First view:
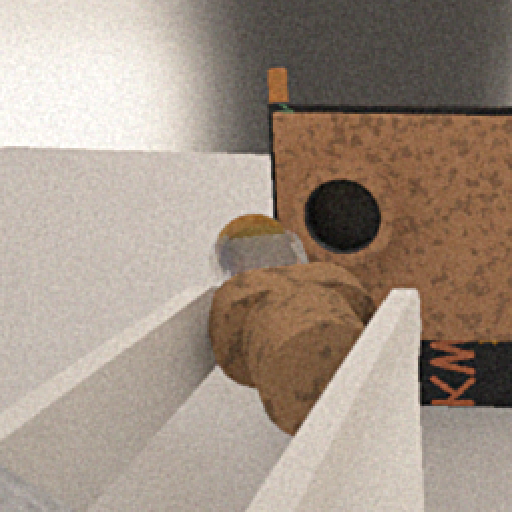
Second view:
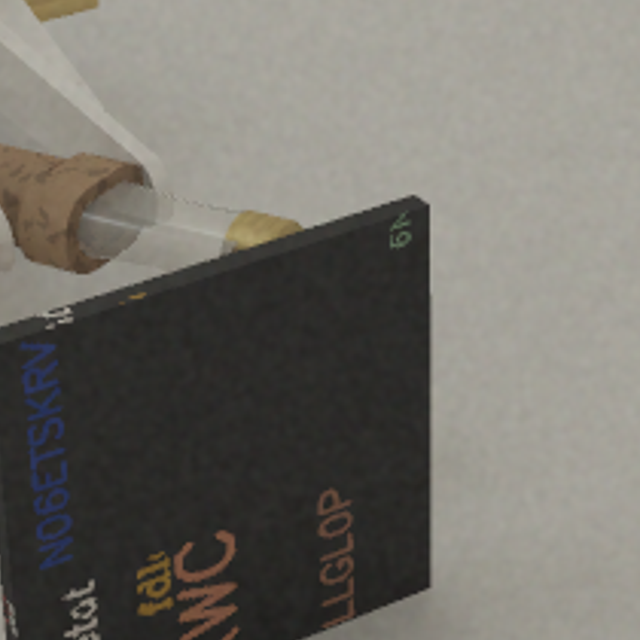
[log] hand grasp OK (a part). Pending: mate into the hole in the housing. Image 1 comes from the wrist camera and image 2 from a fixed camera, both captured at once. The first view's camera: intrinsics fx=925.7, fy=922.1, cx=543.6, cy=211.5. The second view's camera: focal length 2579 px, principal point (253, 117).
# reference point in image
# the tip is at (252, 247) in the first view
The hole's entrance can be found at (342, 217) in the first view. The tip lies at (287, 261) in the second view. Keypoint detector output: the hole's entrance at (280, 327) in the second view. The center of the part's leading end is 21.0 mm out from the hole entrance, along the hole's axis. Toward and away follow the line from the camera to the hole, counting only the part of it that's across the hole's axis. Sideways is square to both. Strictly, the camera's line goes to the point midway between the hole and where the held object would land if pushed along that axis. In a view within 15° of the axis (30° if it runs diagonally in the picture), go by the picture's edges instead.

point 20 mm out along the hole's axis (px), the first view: (320, 238)
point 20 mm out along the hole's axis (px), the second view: (221, 277)
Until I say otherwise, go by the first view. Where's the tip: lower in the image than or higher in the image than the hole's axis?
lower
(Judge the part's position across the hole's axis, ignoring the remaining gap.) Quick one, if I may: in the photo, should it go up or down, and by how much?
Up, 1.6 mm
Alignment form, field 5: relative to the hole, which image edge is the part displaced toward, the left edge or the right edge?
Left edge
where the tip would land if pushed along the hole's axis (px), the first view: (282, 223)
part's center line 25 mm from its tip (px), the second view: (171, 233)
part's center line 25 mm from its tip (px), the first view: (273, 285)
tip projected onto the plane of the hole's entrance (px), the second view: (351, 312)
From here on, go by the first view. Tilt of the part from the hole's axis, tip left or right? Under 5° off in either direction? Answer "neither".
left
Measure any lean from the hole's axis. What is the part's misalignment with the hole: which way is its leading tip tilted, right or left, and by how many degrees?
Left, 27 degrees
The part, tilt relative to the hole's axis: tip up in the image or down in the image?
up
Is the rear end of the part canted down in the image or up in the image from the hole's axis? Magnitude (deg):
3° down
